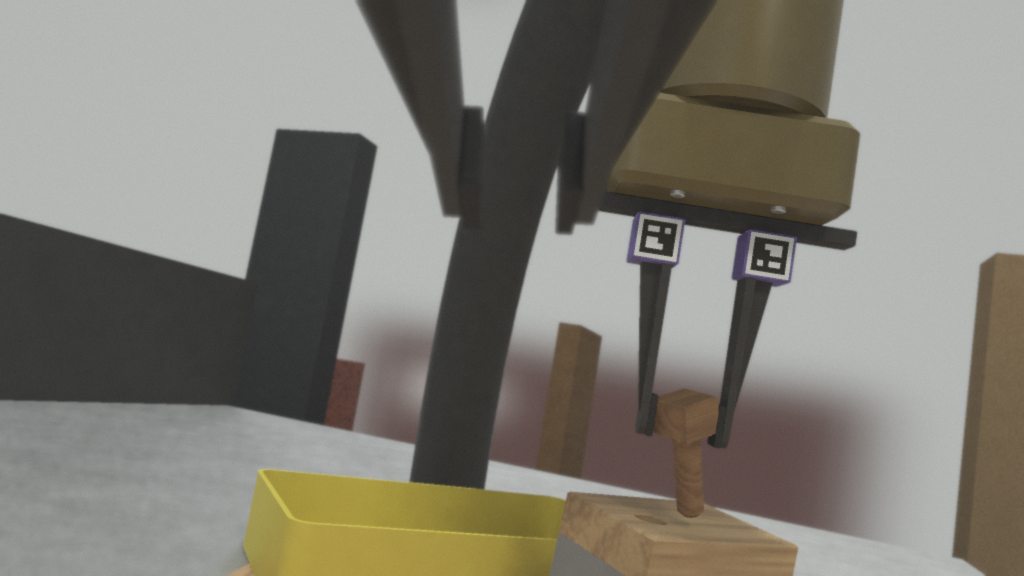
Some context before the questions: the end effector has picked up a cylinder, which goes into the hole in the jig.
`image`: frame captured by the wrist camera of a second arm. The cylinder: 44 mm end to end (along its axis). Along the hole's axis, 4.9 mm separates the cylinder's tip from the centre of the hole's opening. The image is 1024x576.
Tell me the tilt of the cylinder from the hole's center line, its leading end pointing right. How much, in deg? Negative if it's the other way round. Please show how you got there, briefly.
Leading end at (690, 513)
30 mm back along its center line: (686, 434)
If it were straight, that would be at (707, 432)
The difference has a component of 20.2 px left
At about 2.9 px/mm, that's 20.2 / 2.9 = 7.0 mm
Its back end leans asin(7.0 / 30) = 13° that way, so its leading end points right
Answer: 13

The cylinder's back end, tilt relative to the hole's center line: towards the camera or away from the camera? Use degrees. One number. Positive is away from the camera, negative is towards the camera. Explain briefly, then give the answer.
If it were straight, the cylinder would be seen about 79° from end-on
It's seen about 64° from end-on
Its back end leans 79 - 64 = 15° towards the camera, so its leading end points away from the camera
Answer: -15

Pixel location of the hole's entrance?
(650, 518)

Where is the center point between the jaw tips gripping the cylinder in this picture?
(680, 440)

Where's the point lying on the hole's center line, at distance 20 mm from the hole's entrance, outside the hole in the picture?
(662, 464)

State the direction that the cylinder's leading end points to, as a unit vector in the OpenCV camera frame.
[0.09, 0.98, 0.16]

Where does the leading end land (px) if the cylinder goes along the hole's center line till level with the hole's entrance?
(687, 527)
